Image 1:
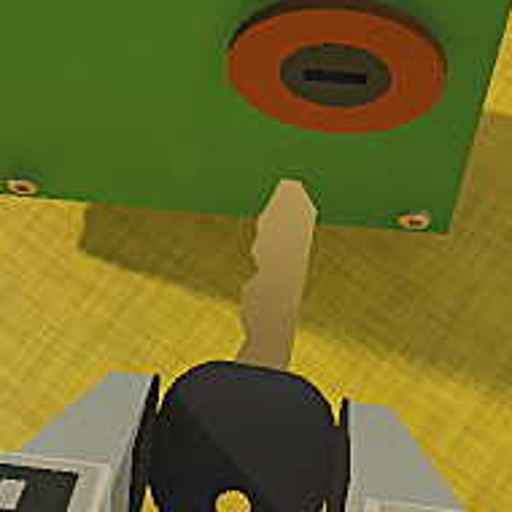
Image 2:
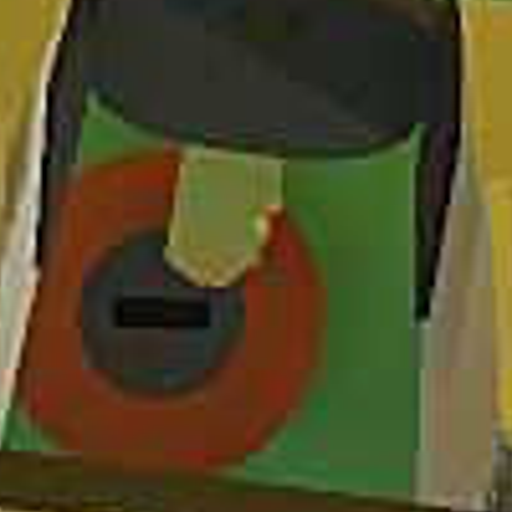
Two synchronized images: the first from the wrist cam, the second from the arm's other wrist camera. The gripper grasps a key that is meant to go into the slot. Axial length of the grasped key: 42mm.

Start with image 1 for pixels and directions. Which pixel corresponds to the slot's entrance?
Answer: (335, 76)
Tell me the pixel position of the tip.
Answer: (290, 181)
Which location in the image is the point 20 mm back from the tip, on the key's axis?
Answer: (260, 352)
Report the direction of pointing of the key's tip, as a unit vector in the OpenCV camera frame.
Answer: [0.17, -0.98, -0.01]
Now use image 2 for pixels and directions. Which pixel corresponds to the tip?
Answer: (212, 272)
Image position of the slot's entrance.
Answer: (161, 313)
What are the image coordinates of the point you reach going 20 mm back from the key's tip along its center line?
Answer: (241, 142)
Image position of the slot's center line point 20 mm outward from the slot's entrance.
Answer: (154, 296)
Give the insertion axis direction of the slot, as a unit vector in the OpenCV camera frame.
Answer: [-0.02, 0.26, 0.96]
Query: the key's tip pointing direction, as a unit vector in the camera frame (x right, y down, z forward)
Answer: [-0.11, 0.58, 0.81]
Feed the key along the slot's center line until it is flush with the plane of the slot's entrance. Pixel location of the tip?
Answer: (212, 285)
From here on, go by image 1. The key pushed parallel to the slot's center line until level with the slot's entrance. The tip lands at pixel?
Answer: (302, 85)
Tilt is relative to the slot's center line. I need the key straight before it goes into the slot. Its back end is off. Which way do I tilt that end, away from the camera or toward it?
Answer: Toward the camera.
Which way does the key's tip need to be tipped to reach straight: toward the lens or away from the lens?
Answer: Away from the lens, by 20.5°.
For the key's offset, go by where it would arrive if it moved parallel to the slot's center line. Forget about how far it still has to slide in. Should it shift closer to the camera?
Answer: Yes
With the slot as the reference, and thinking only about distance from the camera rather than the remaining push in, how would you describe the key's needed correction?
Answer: Closer to the camera
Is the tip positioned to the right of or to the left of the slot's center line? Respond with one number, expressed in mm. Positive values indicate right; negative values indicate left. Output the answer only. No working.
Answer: -3.7
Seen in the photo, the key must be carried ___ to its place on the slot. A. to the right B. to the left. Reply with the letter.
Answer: A
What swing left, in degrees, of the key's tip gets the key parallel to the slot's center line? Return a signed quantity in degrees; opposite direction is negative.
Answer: 3.3
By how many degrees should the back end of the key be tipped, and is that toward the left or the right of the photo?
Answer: 3.3°, toward the right.
